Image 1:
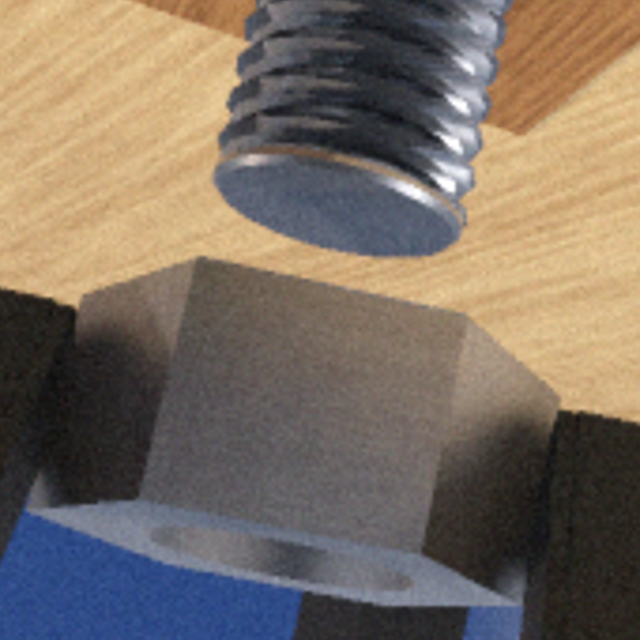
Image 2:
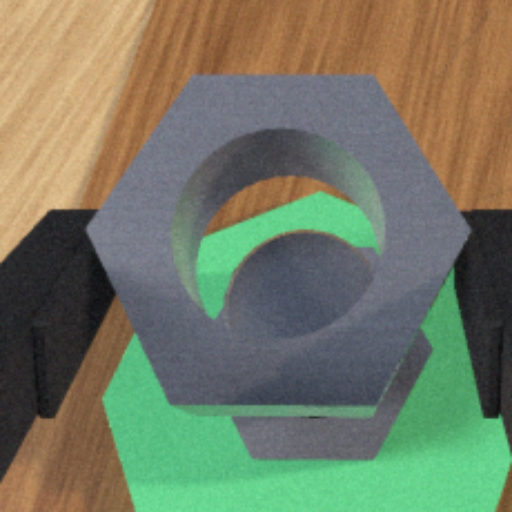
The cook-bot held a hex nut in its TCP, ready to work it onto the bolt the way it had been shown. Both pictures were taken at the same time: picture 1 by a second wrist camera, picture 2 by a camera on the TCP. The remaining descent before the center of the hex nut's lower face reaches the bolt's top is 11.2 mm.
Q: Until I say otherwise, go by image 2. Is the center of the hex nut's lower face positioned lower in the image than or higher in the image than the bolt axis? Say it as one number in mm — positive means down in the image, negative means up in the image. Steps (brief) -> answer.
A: Leading end at (288, 264), bolt at (303, 307)
Gap along the axis ≈ 11.2 mm
Pushed straight on, it lands at (293, 280)
Its miss has a component of 27.3 px up in the image
Scale that way ≈ 7.05 px/mm
Offset = 27.3 / 7.05 = 3.9 mm
=> -3.9
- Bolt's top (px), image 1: (336, 214)
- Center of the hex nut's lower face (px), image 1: (327, 344)
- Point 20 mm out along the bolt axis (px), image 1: (290, 422)
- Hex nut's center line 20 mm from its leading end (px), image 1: (281, 555)
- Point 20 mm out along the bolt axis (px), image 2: (296, 281)
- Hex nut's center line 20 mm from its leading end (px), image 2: (278, 230)
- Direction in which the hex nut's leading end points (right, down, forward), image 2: [0.00, 0.38, 0.92]
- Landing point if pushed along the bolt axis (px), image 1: (352, 231)
